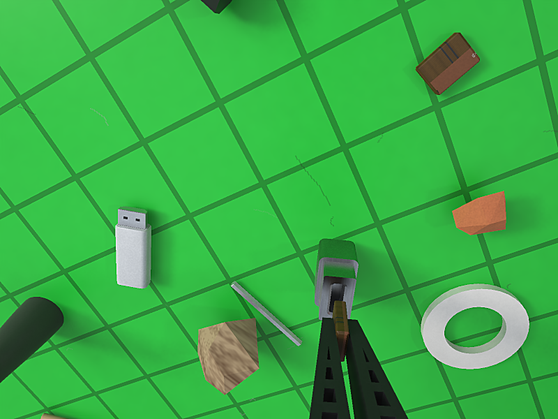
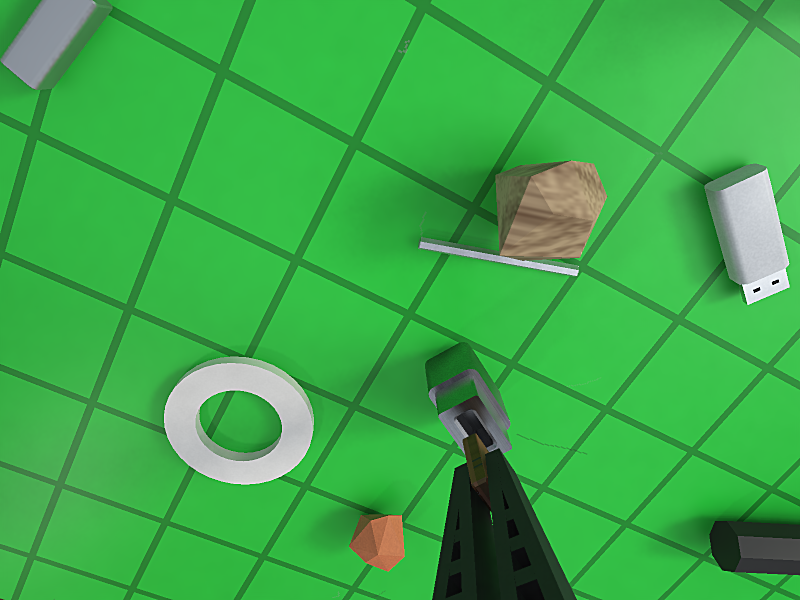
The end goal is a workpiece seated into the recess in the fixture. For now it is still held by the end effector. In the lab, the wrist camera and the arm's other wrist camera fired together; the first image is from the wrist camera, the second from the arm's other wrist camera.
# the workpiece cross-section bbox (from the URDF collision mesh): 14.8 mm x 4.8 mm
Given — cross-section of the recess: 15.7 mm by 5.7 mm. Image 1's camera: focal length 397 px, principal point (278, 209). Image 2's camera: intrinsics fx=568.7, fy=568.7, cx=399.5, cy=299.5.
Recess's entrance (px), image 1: (336, 299)
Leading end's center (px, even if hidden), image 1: (338, 313)
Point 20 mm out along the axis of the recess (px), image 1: (339, 330)
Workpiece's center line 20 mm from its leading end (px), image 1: (340, 347)
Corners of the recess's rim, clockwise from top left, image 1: (332, 284), (345, 285), (341, 314), (328, 313)
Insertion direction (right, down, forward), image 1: [0.09, -0.40, 0.91]
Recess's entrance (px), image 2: (475, 432)
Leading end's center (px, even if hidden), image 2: (480, 451)
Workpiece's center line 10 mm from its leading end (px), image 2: (485, 474)
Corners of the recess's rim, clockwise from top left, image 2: (455, 418), (471, 410), (495, 445), (479, 453)
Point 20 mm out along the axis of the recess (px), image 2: (486, 476)
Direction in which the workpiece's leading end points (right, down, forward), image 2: [-0.03, -0.40, 0.91]
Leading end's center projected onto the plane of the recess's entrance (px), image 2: (475, 432)
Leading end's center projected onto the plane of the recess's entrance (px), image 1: (337, 300)
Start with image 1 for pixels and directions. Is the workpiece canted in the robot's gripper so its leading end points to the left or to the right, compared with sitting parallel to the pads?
Right
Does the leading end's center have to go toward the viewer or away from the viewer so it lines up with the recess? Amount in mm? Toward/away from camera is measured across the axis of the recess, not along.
Toward, 0.2 mm
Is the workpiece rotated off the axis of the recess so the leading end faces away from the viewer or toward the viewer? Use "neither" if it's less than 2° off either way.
neither
